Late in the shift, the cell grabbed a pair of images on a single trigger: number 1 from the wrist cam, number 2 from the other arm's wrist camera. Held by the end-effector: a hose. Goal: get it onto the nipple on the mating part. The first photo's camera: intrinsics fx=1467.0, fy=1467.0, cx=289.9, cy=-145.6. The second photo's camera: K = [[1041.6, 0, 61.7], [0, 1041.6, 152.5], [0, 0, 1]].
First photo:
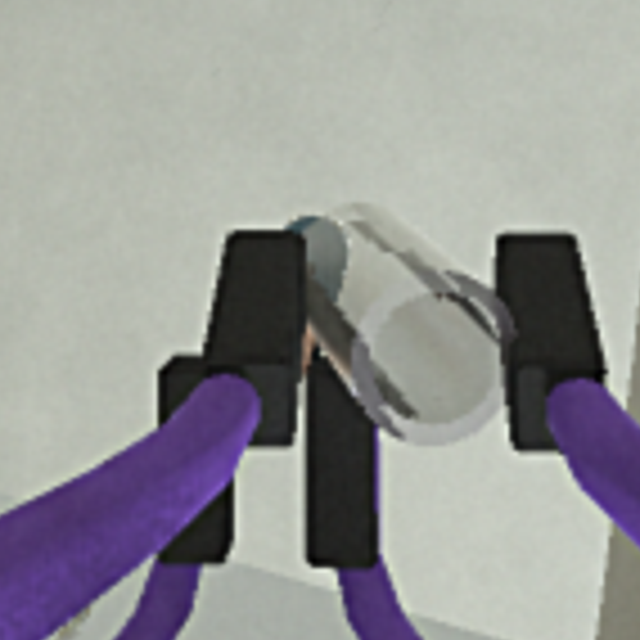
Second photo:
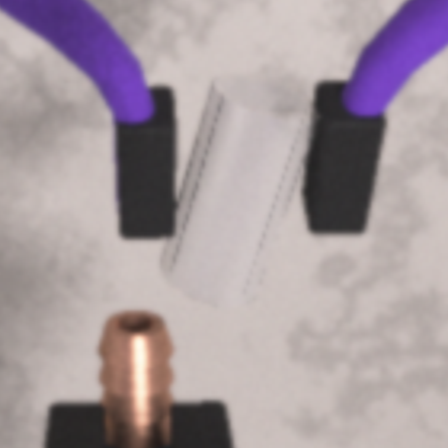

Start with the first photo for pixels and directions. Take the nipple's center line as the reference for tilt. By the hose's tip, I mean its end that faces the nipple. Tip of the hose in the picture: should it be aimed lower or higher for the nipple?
lower
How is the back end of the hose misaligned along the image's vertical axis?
Tilted down
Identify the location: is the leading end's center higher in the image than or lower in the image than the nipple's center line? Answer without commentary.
Higher
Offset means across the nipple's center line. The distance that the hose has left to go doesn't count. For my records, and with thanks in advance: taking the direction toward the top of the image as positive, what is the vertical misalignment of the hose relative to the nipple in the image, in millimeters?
+8 mm
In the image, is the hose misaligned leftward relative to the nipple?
No
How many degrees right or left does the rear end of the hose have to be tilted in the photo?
15° left.
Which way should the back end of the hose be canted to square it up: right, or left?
It should be canted left.
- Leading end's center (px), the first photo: (357, 273)
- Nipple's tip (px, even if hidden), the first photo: (257, 356)
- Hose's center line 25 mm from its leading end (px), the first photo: (433, 355)
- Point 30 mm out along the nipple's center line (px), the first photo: (218, 427)
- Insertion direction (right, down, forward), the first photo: [0.07, 0.16, 0.98]
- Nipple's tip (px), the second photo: (135, 323)
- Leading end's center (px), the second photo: (208, 277)
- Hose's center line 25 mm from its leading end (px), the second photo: (264, 100)
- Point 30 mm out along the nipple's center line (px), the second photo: (128, 83)
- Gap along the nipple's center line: 2 mm
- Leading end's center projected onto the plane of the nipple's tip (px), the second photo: (208, 294)
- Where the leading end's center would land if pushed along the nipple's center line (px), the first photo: (358, 270)
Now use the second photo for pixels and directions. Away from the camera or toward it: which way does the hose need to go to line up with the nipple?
toward
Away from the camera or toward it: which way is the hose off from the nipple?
away
